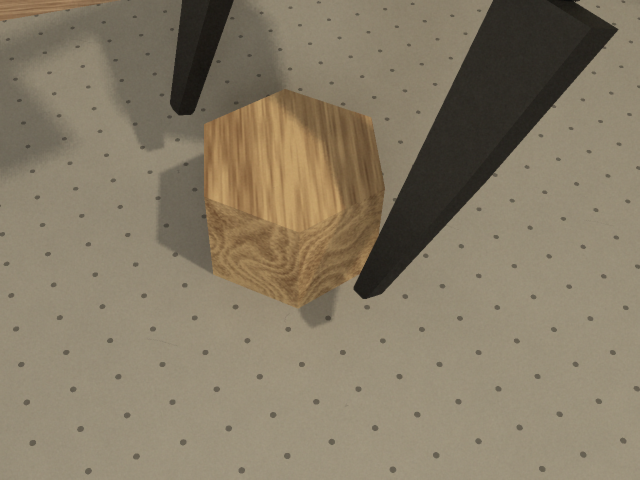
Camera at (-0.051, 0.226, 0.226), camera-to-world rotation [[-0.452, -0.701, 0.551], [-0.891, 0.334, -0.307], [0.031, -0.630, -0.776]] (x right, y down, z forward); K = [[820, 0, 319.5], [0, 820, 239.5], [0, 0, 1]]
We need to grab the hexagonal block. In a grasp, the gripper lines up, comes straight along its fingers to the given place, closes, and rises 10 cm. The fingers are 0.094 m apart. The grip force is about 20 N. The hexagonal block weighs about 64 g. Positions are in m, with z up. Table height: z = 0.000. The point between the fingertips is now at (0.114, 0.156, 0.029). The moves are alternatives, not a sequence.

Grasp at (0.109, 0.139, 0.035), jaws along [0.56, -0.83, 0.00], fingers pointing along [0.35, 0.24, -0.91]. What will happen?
It's held firmly, and lifts cleanly.

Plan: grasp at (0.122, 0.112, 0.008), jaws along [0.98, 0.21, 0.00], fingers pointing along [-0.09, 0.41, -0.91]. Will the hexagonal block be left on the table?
Yes.

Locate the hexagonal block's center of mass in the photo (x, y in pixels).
(291, 196)
